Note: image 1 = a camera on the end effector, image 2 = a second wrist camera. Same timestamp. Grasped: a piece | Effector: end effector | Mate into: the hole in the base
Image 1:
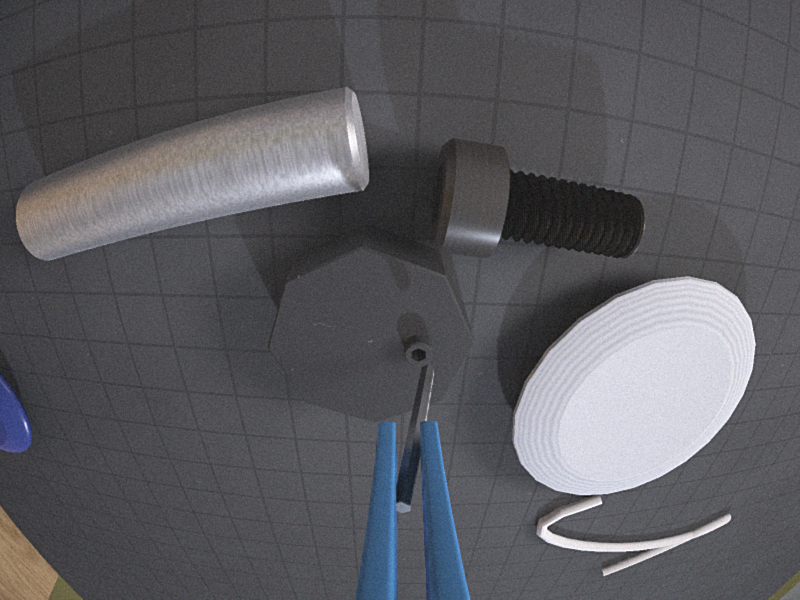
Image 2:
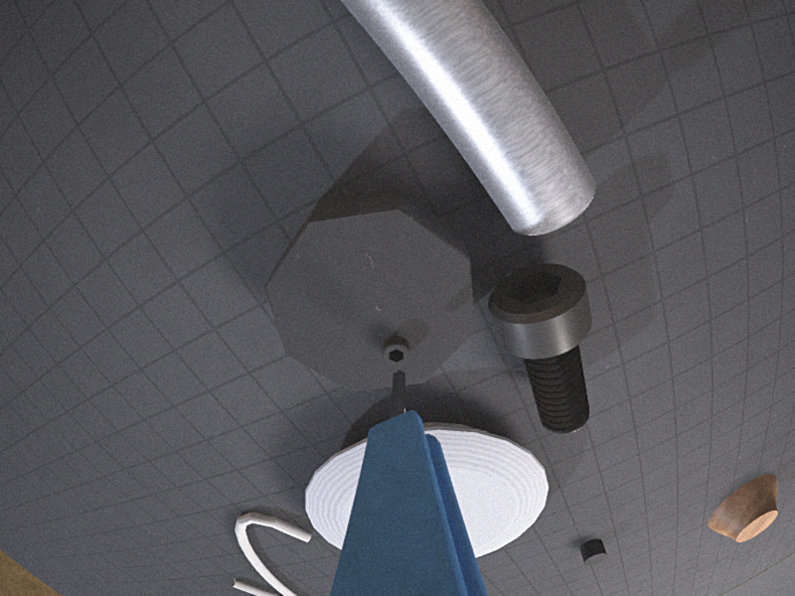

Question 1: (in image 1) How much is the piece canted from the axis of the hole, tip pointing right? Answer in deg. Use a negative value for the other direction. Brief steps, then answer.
Tip at [427, 370]
30 mm back along its center line: [414, 442]
If it were straight, that would be at [435, 448]
The difference has a component of 20.9 px left
At about 4.41 px/mm, that's 20.9 / 4.41 = 4.7 mm
Its tail end leans asin(4.7 / 30) = 9° that way, so its tip points right
So: +9

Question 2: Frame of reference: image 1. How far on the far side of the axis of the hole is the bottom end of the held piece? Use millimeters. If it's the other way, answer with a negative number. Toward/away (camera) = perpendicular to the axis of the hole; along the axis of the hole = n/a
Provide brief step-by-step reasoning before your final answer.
Image 1: tip at [427, 370], hole at [418, 355]
Image 2: tip at [399, 375], hole at [396, 355]
Let g be the gap along the axis, d the offset away from image 1's camera, and s the offset to the right in image 1
s ≈ 2.3 mm
In image 1 it looks 4.4 mm out along the axis: 0.57 g + 0.82 d - 0.01 s = 4.4
In image 2 it looks 0.8 mm across the axis (right is positive): -0.83 d + 0.56 s = 0.8
Solving: g = 6.9 mm, d = 0.6 mm
So: +0.6

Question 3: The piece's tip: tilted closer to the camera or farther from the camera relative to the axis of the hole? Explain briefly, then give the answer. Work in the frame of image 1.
If it were straight, the piece would be seen about 37° from end-on
It's seen about 34° from end-on
Its tail end leans 37 - 34 = 3° closer to the camera, so its tip points farther from the camera
So: Farther

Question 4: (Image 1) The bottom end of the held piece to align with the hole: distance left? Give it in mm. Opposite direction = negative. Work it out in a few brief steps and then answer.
Tip at [427, 370], hole at [418, 355]
Gap along the axis ≈ 6.8 mm
Pushed straight in, it lands at [426, 356]
Its miss has a component of 7.8 px right
Scale that way ≈ 3.42 px/mm
Offset = 7.8 / 3.42 = 2.3 mm
So: +2.3
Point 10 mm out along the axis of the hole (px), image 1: [420, 376]
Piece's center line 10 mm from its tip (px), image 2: [398, 394]
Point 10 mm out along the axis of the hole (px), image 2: [396, 376]
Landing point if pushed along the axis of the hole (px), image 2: [399, 361]

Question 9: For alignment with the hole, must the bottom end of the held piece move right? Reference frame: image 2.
No

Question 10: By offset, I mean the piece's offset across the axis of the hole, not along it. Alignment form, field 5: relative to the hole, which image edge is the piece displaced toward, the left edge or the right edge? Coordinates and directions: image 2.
Right edge

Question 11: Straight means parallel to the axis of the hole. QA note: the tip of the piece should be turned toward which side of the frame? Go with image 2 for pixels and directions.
Left

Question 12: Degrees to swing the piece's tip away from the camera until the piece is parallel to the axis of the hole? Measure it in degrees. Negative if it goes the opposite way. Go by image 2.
-10

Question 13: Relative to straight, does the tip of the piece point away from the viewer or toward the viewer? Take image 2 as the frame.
away
